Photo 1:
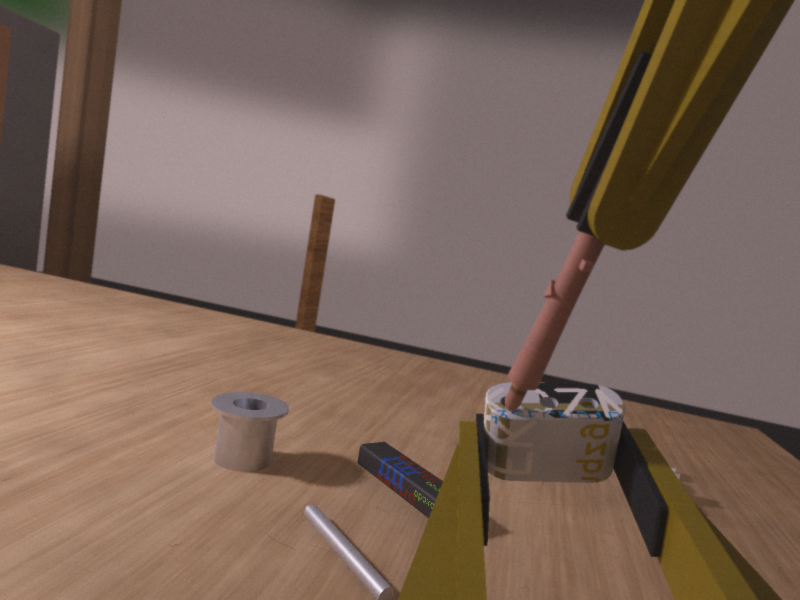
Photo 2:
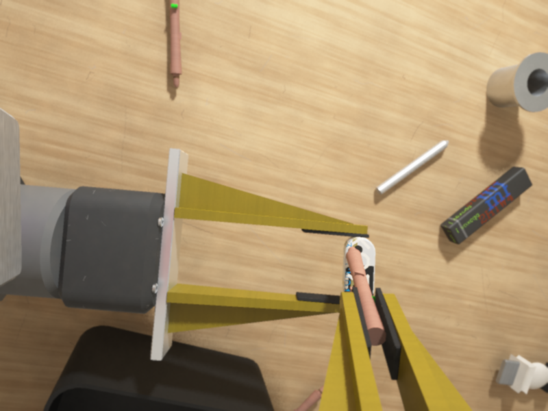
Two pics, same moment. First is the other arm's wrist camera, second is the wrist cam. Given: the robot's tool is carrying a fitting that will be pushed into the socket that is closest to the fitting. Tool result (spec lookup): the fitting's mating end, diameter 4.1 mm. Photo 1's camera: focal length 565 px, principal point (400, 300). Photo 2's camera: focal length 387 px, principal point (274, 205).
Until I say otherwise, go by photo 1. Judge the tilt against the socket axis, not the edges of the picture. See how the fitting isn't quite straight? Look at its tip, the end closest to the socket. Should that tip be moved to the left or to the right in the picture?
Right
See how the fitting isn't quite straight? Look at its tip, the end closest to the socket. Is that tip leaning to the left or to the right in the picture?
Left
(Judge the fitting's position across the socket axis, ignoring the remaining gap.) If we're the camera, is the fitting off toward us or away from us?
toward us
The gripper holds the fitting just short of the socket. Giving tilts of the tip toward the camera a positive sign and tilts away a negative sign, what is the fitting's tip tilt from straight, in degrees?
+7°
